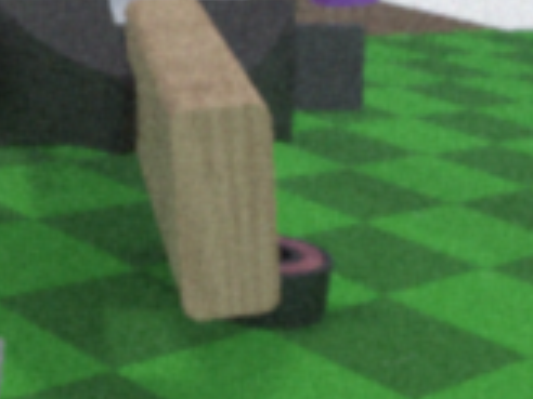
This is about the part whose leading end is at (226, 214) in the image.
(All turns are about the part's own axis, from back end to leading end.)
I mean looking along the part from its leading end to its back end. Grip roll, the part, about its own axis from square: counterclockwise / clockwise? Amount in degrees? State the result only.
counterclockwise, 6°

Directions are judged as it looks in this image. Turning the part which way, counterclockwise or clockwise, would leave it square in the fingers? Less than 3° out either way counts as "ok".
clockwise

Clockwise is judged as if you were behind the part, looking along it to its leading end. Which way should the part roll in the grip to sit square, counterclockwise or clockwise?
counterclockwise

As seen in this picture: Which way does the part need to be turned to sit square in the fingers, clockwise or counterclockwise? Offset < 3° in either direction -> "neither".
clockwise
